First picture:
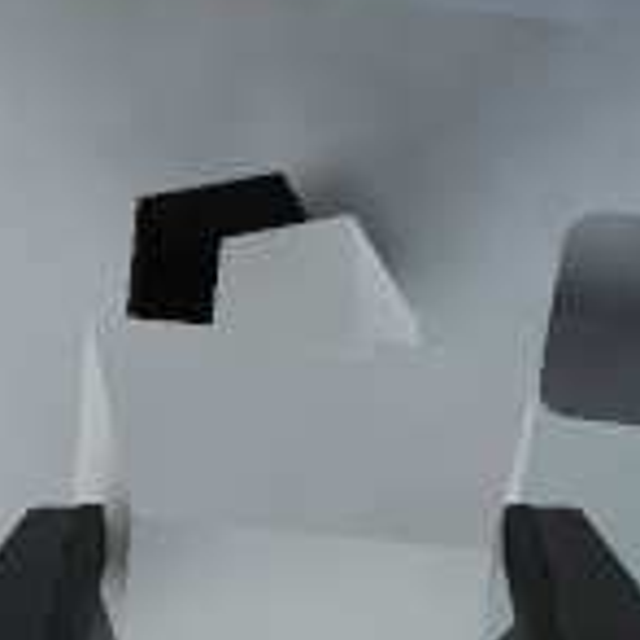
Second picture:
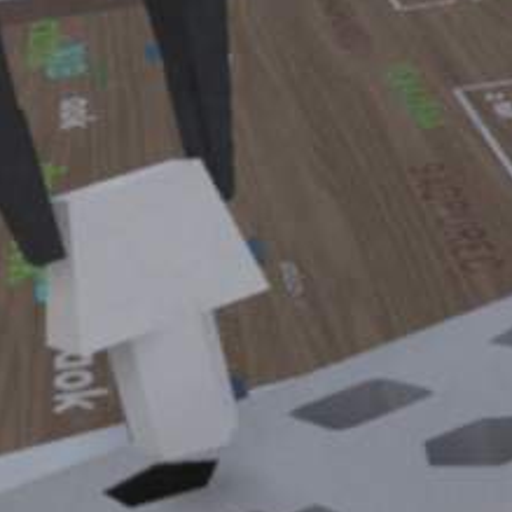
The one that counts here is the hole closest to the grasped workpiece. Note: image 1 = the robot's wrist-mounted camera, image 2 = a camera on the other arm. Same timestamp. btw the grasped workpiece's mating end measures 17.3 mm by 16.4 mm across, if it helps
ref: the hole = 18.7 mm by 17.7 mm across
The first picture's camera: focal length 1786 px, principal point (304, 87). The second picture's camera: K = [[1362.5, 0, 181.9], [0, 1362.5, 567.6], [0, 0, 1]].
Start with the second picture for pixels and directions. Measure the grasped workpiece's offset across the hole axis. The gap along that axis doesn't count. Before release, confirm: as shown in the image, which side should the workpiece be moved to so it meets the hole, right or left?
Left
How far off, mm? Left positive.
-5.8 mm
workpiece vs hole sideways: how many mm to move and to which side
5.8 mm, left
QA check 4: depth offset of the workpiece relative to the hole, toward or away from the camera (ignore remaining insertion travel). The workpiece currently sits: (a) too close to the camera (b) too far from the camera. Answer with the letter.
b
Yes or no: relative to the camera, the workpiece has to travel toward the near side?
Yes
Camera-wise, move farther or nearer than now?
Nearer
